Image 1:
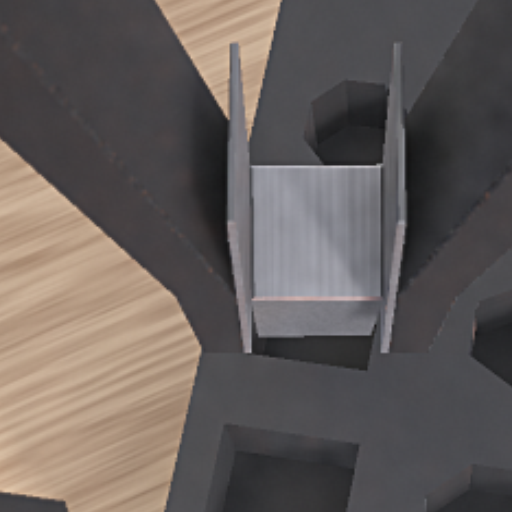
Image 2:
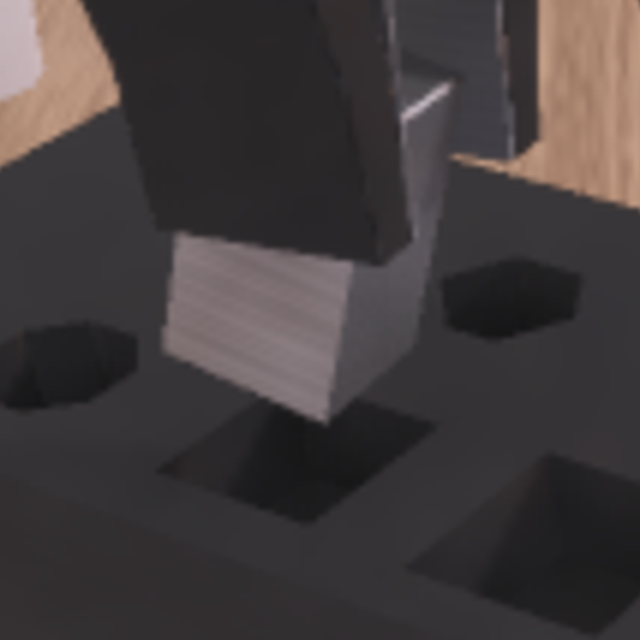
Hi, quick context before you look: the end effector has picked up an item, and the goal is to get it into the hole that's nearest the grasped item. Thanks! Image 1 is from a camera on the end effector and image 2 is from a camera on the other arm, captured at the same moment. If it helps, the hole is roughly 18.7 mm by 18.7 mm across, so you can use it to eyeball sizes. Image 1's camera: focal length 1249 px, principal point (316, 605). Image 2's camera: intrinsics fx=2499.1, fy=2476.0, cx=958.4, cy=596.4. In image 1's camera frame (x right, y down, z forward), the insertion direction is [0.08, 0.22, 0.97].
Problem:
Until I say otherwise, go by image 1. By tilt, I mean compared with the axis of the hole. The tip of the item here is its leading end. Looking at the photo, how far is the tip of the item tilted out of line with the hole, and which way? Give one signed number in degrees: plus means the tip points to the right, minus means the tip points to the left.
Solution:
-2.8°
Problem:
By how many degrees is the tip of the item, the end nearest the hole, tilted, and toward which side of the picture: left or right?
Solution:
2.8° to the left
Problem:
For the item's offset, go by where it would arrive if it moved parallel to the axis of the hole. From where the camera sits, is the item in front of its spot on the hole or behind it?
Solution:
in front
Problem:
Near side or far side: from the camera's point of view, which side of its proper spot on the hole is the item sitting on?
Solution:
Near side
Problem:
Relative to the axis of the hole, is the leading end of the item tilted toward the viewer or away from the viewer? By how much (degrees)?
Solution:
17.3 degrees away
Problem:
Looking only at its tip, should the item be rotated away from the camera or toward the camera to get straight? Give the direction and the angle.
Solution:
Toward the camera, 17.3°
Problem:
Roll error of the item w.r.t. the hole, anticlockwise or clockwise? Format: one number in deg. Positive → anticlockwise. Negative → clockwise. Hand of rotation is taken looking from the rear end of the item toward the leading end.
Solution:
+11.0
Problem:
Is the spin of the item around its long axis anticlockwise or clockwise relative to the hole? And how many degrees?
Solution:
11.0 degrees anticlockwise
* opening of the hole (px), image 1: (318, 306)
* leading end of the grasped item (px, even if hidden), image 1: (313, 279)
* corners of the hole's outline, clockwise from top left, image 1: (270, 243), (389, 259), (367, 371), (246, 353)
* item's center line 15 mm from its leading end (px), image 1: (315, 257)
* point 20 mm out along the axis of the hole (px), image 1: (306, 240)
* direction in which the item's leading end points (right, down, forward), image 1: [-0.02, -0.06, 1.00]
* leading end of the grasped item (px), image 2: (290, 352)
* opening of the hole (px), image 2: (299, 448)
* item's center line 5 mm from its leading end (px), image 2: (298, 307)
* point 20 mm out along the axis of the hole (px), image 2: (259, 262)
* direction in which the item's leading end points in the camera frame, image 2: [-0.28, 0.76, 0.58]
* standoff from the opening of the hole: 10.7 mm
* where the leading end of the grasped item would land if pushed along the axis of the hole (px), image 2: (311, 448)
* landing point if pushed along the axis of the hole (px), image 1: (319, 312)
